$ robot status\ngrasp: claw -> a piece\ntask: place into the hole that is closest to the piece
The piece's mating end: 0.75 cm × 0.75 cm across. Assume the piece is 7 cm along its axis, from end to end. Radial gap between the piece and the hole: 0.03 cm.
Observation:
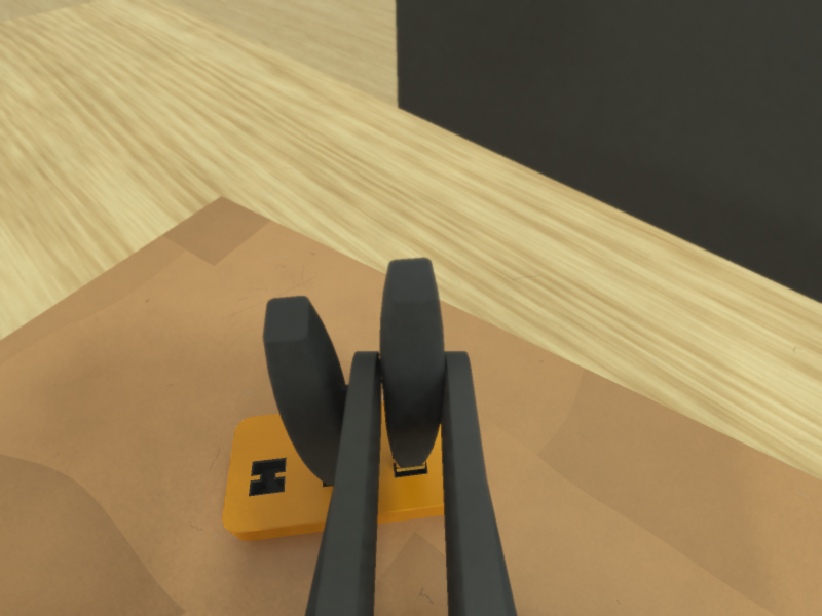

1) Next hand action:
It's lined up and straight, so push it straight in.

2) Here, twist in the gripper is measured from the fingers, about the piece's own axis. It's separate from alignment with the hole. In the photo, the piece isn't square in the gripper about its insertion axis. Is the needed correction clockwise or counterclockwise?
Clockwise

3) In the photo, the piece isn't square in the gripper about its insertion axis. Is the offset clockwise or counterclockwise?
Counterclockwise

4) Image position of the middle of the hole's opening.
(409, 459)

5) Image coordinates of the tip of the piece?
(409, 458)

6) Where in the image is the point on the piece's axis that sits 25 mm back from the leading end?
(409, 417)

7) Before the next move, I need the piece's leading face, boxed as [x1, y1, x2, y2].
[396, 446, 421, 470]

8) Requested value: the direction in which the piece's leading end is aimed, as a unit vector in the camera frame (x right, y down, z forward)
[-0.01, 0.64, 0.77]

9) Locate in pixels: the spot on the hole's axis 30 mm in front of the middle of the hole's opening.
(409, 408)

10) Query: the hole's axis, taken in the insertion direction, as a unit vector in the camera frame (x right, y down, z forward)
[0.00, 0.64, 0.77]

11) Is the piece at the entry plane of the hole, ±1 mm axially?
Yes

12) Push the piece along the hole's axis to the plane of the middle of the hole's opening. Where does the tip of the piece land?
(409, 458)
